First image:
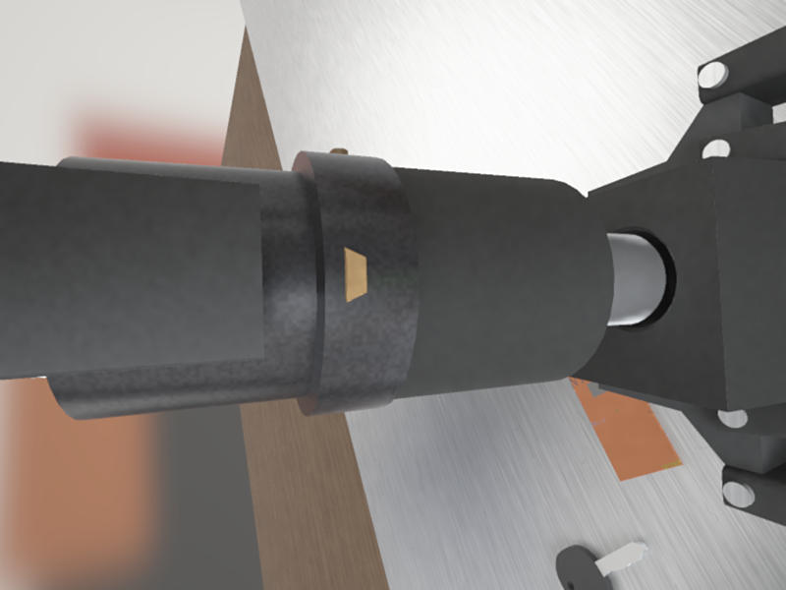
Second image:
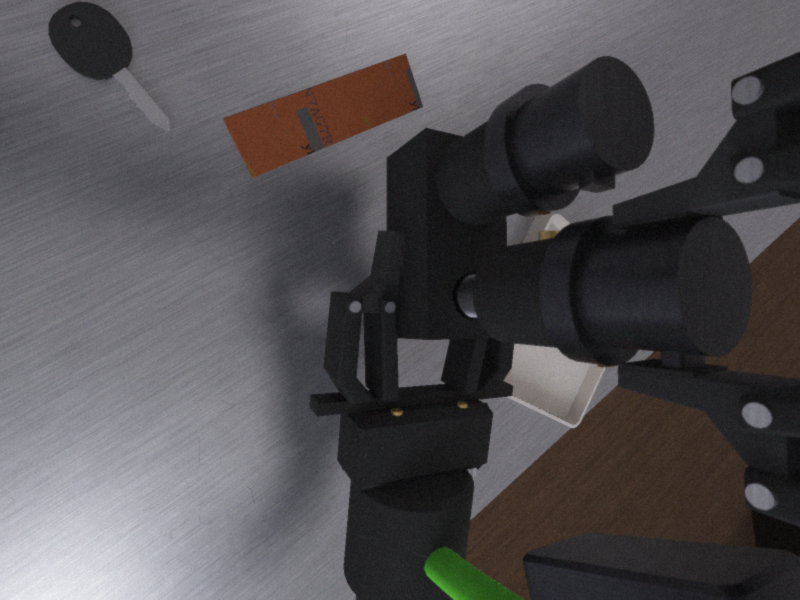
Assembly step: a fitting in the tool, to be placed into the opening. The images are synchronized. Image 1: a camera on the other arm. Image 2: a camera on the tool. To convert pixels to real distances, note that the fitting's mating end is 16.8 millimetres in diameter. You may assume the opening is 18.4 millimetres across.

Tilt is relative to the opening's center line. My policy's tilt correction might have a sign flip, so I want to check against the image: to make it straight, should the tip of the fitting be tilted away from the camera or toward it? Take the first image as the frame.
The tip should be tilted toward the camera.
